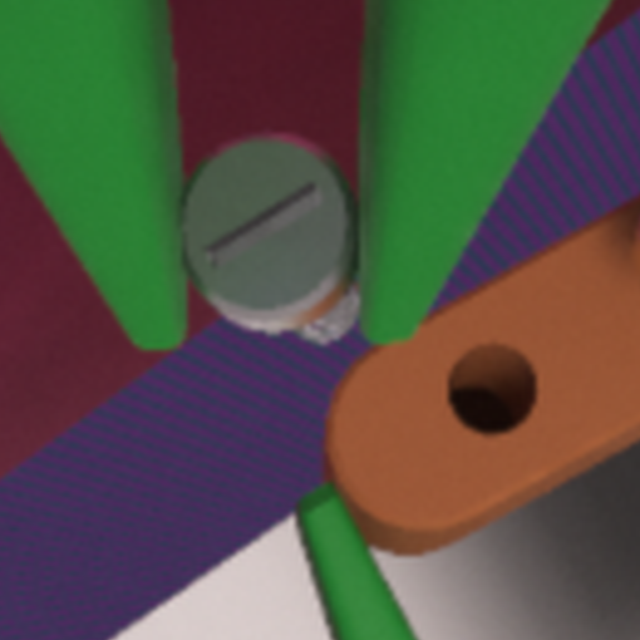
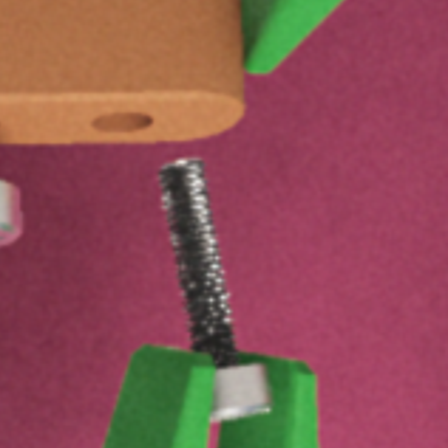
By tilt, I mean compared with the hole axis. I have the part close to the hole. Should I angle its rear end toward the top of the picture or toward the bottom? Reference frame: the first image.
Top

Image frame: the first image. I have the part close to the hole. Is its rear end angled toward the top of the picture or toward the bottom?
Bottom

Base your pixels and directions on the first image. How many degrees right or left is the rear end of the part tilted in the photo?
8° left.

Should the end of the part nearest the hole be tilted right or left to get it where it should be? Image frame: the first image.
left

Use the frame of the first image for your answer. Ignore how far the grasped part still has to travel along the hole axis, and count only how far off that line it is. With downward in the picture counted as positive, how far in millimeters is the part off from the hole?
-6 mm

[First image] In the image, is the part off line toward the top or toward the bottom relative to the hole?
Toward the top

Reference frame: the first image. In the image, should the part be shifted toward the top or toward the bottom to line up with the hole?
Toward the bottom

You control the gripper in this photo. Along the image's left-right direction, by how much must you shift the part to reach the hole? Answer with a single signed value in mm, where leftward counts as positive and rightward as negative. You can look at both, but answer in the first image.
-13 mm
